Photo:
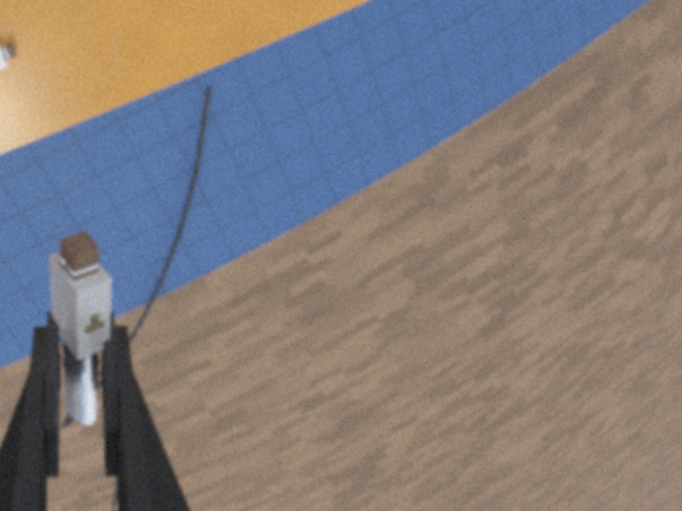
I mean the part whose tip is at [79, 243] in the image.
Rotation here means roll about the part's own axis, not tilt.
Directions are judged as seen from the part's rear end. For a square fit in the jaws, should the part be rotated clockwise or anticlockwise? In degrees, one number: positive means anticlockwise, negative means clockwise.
27.8
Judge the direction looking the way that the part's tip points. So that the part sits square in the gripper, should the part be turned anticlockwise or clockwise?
Anticlockwise
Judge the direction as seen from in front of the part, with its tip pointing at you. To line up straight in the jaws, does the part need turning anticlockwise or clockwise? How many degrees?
Clockwise, 27.8°
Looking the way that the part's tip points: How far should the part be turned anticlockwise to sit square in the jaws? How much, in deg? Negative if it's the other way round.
27.8
